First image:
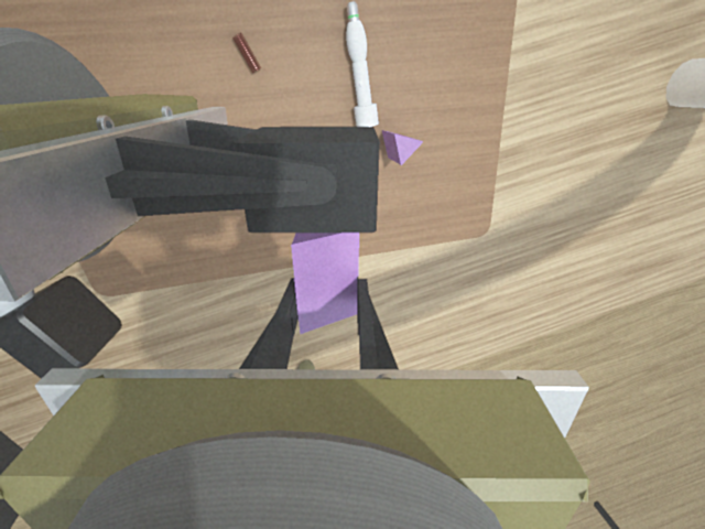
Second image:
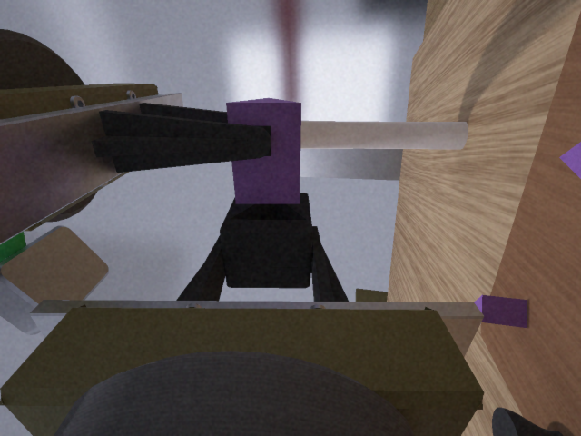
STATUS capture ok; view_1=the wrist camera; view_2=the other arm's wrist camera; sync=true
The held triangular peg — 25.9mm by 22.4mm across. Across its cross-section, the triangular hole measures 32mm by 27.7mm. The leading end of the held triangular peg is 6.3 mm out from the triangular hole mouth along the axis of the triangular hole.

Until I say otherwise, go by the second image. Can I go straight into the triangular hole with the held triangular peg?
Yes. It's lined up and straight, so slide it straight in.
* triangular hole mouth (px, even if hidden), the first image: [316, 213]
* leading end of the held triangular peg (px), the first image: [317, 229]
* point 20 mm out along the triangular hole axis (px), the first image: [319, 262]
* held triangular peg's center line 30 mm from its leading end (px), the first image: [321, 297]
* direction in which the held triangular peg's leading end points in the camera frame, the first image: [0.00, -0.88, -0.48]
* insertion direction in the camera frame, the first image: [0.00, -0.88, -0.48]
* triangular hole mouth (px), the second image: [269, 209]
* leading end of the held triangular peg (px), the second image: [269, 196]
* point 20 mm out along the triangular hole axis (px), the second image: [267, 165]
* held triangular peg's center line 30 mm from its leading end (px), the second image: [266, 123]
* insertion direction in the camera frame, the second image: [0.00, 0.89, 0.46]
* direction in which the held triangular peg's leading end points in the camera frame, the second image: [0.00, 0.89, 0.46]
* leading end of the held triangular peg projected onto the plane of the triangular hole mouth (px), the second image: [269, 209]
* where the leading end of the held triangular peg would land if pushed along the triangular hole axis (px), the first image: [316, 213]
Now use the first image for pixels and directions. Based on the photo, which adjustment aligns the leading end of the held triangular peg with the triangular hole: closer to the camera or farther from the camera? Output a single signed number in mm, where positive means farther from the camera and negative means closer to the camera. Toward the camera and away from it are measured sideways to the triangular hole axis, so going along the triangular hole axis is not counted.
0
